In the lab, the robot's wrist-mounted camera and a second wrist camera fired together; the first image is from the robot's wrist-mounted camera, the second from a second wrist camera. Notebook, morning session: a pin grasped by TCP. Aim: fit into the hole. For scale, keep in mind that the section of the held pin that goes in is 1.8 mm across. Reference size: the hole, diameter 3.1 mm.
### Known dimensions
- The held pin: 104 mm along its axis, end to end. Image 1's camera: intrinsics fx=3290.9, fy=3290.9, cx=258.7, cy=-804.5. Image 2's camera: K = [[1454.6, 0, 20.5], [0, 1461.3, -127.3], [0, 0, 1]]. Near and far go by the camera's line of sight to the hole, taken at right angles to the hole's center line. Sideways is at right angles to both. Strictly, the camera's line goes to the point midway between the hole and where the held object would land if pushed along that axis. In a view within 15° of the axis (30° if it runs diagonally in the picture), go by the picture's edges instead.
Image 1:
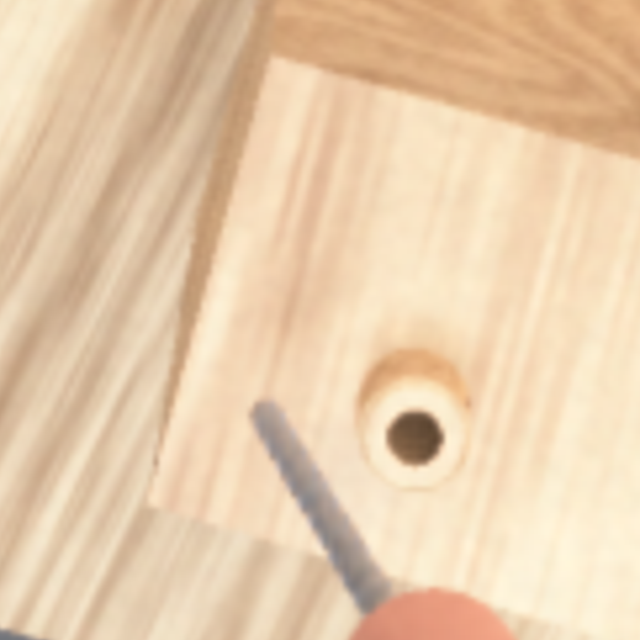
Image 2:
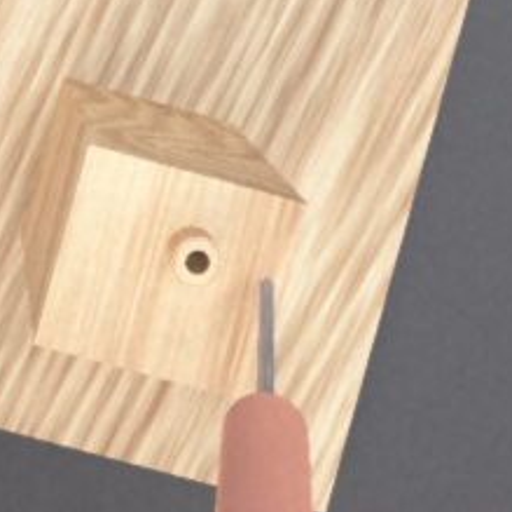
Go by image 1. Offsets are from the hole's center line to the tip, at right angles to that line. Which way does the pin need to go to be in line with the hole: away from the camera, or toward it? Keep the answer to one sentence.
It needs to go away from the camera.
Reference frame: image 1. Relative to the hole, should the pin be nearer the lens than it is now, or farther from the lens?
Farther
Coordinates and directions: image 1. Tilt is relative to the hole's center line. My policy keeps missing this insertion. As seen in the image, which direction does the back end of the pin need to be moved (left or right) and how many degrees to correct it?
Left, 12 degrees
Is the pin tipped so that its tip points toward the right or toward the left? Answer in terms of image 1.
Its tip points toward the left.
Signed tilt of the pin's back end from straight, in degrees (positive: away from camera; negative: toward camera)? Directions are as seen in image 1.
-4°
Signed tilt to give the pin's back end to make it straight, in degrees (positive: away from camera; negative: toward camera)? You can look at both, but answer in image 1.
+4°
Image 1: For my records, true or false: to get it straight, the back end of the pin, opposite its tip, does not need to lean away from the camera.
False
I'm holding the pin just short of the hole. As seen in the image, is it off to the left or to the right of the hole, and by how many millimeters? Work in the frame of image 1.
To the left, 8.4 mm
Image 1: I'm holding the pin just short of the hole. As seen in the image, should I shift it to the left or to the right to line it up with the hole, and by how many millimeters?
To the right, 8.4 mm
